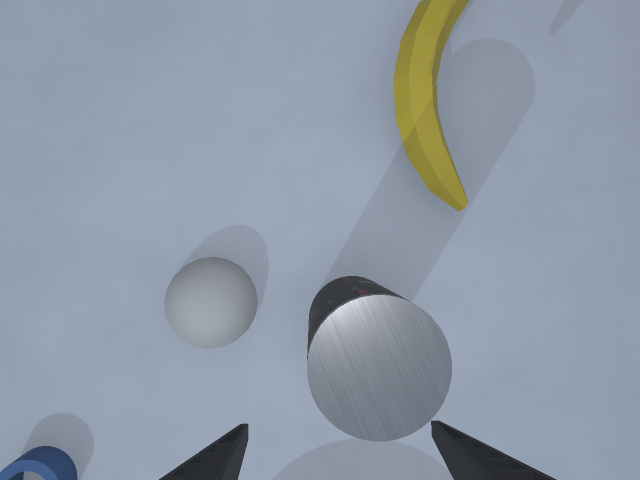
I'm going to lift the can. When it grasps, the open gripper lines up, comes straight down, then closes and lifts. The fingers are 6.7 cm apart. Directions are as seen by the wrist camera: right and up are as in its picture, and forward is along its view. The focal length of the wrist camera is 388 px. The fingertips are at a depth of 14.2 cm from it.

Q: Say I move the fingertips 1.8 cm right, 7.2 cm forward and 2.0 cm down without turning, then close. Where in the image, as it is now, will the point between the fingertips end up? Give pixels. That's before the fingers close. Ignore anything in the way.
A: (365, 403)

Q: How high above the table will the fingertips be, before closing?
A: 8.3 cm

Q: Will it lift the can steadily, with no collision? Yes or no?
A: No
